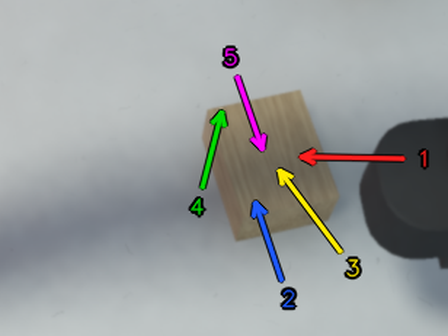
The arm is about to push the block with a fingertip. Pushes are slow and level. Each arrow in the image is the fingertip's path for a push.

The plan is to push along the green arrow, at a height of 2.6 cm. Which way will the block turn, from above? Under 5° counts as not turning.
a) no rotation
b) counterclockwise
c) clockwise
c
